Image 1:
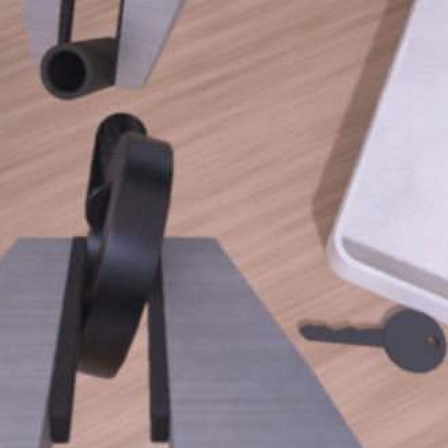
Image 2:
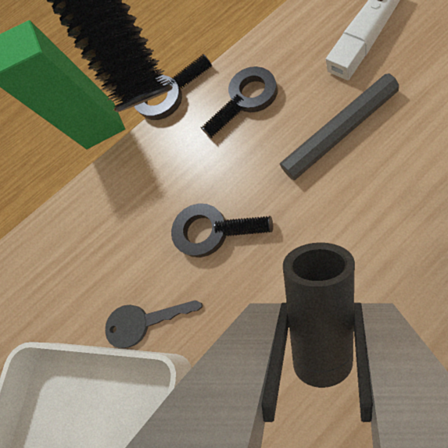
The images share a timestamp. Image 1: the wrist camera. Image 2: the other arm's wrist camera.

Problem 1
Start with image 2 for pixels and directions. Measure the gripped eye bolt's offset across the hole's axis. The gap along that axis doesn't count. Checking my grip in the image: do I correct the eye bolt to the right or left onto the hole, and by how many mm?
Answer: Right, 24.9 mm

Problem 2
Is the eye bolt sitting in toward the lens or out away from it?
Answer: out

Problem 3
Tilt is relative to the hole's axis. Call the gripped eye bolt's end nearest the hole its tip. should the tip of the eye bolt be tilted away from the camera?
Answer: yes

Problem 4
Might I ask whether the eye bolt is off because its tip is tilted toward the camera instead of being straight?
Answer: Yes

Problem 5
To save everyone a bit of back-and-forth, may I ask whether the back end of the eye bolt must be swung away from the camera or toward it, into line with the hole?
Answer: Toward

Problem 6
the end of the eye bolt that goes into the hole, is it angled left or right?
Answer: right

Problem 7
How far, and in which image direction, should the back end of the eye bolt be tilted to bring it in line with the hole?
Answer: 18° to the right
